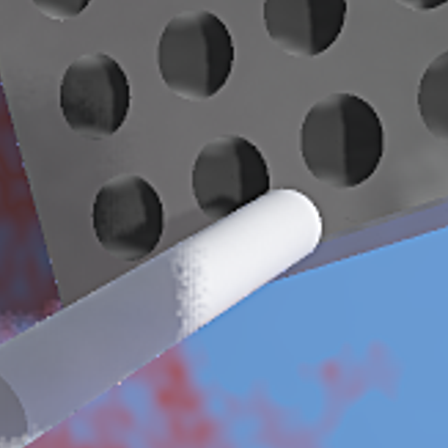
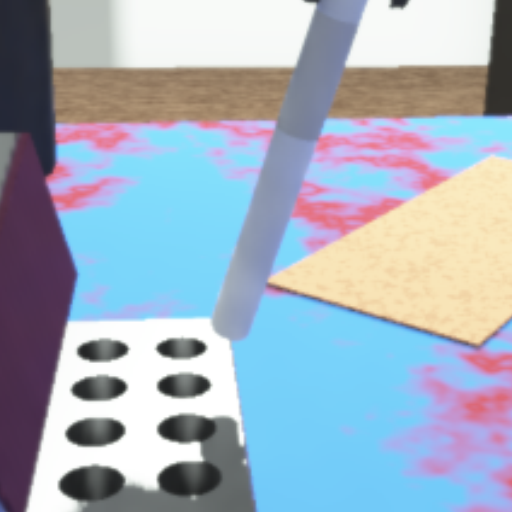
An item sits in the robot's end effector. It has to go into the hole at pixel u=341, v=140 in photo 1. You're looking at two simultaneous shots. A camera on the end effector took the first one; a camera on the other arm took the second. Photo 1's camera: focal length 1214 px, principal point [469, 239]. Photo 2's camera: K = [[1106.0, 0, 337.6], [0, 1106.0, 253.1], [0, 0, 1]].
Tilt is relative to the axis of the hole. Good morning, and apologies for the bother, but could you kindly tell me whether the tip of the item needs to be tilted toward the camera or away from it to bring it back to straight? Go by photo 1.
Away

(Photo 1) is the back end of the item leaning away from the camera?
yes

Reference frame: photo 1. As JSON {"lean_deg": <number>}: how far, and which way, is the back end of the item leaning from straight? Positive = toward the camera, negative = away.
{"lean_deg": -5}

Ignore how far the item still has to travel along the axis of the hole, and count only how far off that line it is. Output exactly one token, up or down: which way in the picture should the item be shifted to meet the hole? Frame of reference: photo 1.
up

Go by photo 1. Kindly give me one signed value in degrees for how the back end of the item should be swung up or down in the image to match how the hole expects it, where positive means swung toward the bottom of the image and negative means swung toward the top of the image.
-17°
